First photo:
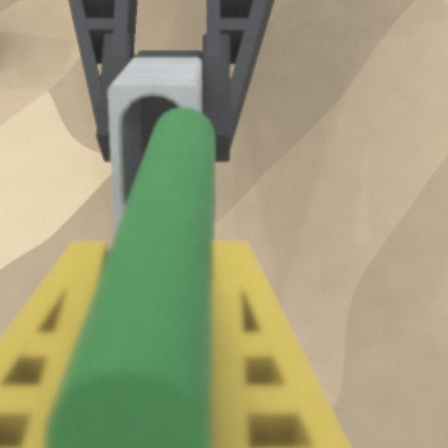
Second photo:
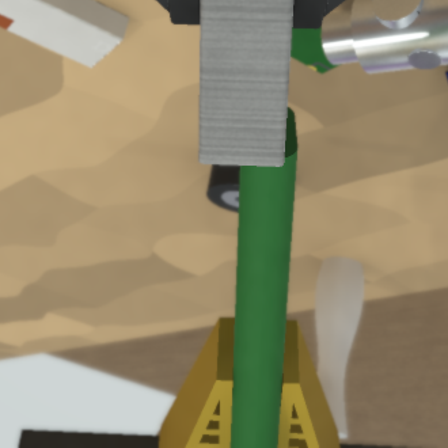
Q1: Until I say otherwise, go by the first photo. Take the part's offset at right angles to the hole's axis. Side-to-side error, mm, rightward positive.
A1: 5.7 mm
